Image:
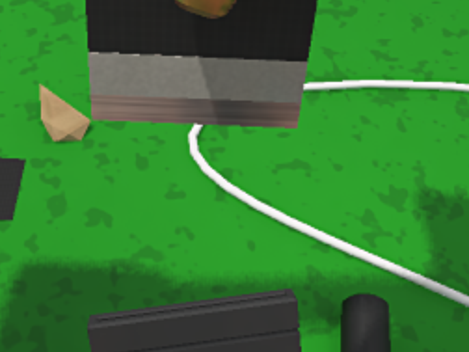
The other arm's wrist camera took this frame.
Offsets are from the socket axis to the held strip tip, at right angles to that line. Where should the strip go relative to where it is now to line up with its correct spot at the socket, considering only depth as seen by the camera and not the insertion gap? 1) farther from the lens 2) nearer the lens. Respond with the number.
1
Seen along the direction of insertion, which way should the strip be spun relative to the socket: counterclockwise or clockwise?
It should be spun counterclockwise.
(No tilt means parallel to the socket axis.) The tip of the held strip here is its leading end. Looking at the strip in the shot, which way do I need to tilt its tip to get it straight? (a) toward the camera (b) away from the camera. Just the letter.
a
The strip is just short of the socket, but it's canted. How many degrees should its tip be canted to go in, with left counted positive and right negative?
-8°
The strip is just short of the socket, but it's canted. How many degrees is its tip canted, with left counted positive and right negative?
+8°
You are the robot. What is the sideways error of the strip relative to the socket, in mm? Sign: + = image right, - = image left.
+3.7 mm
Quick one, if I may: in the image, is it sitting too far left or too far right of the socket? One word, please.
right
